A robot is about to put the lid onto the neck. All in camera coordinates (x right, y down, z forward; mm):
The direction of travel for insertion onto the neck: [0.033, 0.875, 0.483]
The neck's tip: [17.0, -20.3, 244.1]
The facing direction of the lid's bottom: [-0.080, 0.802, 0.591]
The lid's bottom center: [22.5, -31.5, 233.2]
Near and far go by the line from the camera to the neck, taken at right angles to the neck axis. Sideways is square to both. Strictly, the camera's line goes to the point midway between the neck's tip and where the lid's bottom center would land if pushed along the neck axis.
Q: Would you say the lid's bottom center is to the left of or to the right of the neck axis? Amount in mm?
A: 6.3 mm right
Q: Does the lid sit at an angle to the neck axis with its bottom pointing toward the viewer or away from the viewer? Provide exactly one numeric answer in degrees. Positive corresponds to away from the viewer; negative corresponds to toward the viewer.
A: 7
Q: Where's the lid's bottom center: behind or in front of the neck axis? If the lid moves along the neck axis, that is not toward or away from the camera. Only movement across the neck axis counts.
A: in front
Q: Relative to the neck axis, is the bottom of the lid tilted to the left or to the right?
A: left
